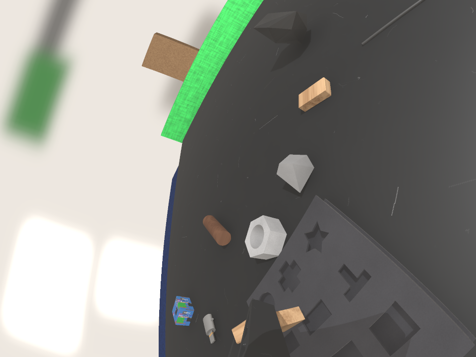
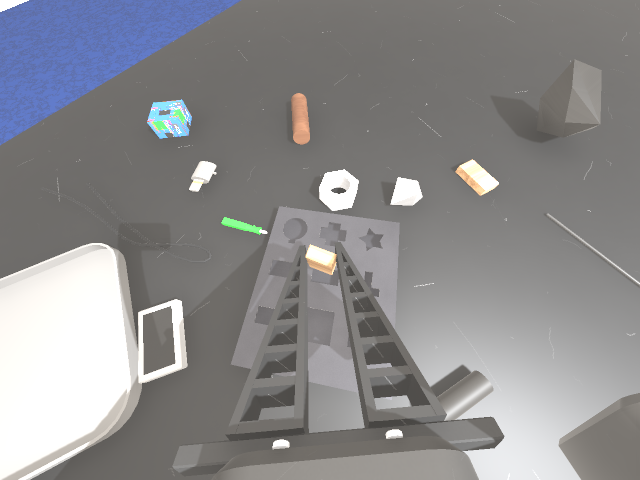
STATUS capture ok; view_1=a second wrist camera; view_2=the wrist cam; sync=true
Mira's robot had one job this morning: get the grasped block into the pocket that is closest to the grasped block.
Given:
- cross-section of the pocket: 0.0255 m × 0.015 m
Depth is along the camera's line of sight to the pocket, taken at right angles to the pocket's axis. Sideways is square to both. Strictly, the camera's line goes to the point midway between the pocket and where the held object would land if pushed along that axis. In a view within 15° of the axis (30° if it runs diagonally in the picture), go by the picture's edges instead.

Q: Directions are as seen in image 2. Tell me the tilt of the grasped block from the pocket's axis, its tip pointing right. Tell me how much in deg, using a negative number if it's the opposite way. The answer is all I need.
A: 1

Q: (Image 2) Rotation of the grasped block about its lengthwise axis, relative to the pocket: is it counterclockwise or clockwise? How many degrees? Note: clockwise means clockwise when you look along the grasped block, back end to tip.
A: Clockwise, 12°

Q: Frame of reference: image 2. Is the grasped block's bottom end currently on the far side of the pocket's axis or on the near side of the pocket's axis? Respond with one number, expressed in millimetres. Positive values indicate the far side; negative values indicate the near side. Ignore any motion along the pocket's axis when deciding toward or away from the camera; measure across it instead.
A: 3.3

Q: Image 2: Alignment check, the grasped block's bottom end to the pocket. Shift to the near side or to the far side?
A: Near side

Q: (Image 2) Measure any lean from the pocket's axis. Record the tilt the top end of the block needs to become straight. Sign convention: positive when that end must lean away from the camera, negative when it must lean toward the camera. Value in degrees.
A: 9°

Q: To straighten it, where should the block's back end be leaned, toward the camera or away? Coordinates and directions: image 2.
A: It should be leaned away from the camera.

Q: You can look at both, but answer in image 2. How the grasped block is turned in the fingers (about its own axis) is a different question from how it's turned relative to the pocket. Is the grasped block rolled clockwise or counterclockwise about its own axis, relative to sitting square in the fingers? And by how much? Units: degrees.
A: Clockwise, 27°

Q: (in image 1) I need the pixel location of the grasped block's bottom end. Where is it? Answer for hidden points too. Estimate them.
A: (292, 319)

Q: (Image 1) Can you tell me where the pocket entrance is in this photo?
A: (315, 317)

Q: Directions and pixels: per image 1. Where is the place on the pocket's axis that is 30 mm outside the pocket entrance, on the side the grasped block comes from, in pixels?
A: (283, 321)

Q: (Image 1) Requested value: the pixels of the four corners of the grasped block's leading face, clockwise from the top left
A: (280, 319), (299, 307), (304, 318), (285, 330)

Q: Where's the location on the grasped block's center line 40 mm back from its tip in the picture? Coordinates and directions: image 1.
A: (244, 330)

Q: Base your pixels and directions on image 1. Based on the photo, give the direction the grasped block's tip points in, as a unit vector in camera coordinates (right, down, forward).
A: [0.80, 0.23, 0.56]

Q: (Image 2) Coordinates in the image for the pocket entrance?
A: (325, 275)

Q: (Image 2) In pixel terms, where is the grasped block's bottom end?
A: (322, 265)

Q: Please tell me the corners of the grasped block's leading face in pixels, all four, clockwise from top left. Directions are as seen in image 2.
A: (314, 257), (334, 265), (331, 274), (311, 266)

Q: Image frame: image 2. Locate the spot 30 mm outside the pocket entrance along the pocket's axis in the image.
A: (324, 265)

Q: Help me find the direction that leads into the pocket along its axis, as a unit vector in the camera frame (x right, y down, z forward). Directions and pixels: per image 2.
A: [0.04, 0.43, 0.90]

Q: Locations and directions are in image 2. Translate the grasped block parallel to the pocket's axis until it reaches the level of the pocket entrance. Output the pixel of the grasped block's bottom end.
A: (323, 272)

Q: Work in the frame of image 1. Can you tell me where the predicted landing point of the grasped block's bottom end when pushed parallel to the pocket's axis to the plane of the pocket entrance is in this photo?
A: (311, 316)
